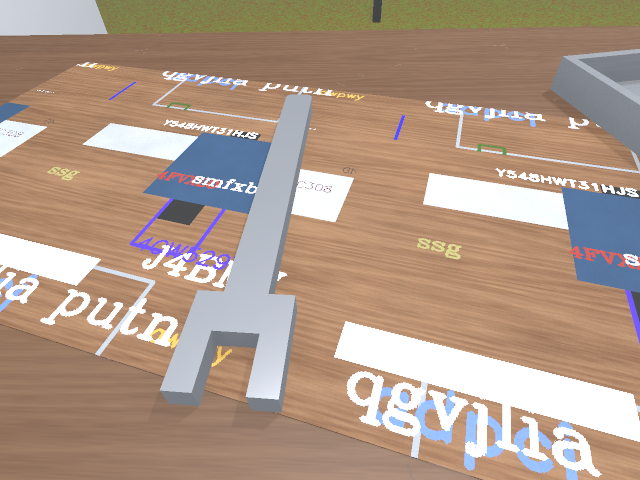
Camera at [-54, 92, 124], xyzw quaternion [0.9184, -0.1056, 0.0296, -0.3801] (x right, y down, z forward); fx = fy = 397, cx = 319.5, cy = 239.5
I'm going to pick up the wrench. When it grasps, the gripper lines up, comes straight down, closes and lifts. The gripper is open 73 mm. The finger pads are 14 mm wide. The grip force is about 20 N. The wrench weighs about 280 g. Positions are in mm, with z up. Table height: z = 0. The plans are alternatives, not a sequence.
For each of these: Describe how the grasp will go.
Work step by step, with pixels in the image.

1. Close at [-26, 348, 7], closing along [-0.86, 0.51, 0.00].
Open fingertips: [232, 85] and [334, 98]
Their height above the table: 7 mm
Way in: clear.
The fingers overlap it by 2 mm from their tips.
They only catch its edge, so the first finger pushes it aside.
Answer: A finger catches its edge, and pushes it aside.

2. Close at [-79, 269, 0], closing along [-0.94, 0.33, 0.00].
Open fingertips: [138, 179] and [273, 186]
Their height above the table: 0 mm
Way in: a finger hits the wrench at [270, 179].
Answer: A finger hits the wrench on the way in.
